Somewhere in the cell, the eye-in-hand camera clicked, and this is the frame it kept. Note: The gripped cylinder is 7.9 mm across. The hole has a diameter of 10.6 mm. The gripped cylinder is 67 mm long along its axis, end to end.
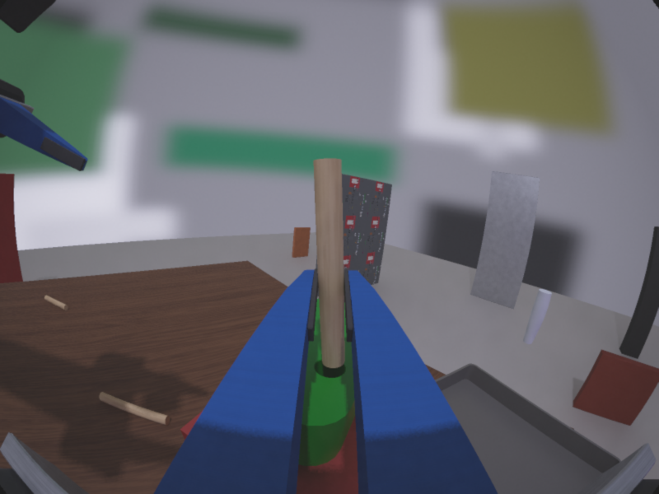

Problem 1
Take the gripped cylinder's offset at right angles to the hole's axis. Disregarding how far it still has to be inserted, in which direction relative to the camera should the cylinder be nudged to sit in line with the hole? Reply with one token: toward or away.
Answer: toward
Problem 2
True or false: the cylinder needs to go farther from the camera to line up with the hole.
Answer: False
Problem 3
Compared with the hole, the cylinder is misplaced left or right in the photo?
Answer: Right
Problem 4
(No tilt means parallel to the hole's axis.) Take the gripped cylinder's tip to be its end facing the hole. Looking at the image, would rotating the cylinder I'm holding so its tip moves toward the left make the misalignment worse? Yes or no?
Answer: No
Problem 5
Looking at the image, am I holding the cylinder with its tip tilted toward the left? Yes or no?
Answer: No
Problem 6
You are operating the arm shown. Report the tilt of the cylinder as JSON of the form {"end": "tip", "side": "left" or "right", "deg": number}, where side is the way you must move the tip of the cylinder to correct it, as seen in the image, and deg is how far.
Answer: {"end": "tip", "side": "left", "deg": 8}
